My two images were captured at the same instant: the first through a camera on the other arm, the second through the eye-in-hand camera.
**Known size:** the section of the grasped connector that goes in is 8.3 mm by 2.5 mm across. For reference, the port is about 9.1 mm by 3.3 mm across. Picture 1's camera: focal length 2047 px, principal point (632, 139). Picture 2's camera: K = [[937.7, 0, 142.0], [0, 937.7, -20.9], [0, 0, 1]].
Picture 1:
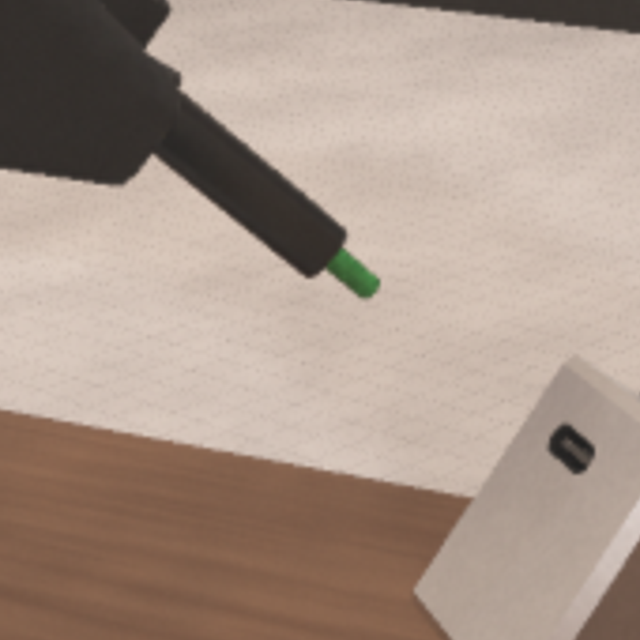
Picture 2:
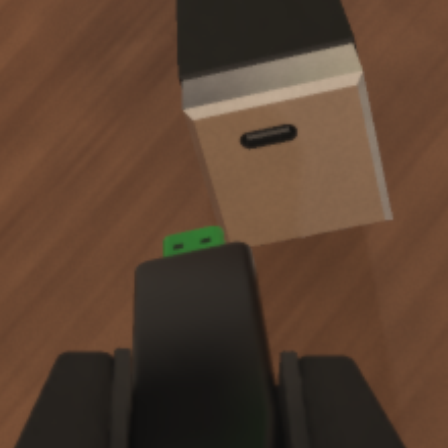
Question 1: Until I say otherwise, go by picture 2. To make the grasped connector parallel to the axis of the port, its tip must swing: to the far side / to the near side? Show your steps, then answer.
Tip at (193, 237)
30 mm back along its center line: (204, 402)
If it were straight, that would be at (200, 431)
The difference has a component of 26.5 px to the near side
At about 6.76 px/mm, that's 26.5 / 6.76 = 3.9 mm
Its tail end leans asin(3.9 / 30) = 7° that way, so its tip points to the far side
Answer: near side
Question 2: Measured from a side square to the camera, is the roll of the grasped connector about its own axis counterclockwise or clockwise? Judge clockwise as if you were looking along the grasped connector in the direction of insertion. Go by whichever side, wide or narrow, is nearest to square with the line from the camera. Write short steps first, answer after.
Across its tip, its midline runs from (163, 243) to (222, 230)
Square to the camera, that would run from (162, 239) to (223, 235)
So it's rolled about 10° counterclockwise
Answer: counterclockwise
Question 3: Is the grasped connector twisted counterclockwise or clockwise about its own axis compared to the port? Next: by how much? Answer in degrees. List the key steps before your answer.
Across its tip, its midline runs from (163, 243) to (222, 230)
Matched to the port, that would run from (163, 244) to (222, 230)
So it's rolled about 1° clockwise
Answer: clockwise, 1°
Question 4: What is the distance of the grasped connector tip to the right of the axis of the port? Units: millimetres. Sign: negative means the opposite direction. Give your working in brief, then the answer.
Tip at (193, 237), port at (268, 136)
Gap along the axis ≈ 21.9 mm
Pushed straight in, it lands at (189, 141)
Its miss has a component of 79.5 px left
Scale that way ≈ 6.49 px/mm
Offset = 79.5 / 6.49 = 12.2 mm
Answer: -12.2
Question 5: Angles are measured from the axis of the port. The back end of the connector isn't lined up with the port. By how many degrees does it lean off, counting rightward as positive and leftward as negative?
+2°
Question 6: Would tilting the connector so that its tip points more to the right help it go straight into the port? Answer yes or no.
yes
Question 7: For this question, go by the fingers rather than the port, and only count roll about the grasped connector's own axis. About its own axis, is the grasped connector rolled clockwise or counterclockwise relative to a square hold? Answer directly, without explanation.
counterclockwise
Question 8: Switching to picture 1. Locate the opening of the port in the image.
(571, 448)
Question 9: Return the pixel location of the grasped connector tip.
(362, 281)
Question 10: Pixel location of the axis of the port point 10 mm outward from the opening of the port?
(489, 399)
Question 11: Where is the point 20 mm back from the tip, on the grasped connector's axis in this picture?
(205, 152)
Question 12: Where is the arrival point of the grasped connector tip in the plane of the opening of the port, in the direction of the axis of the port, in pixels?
(536, 388)
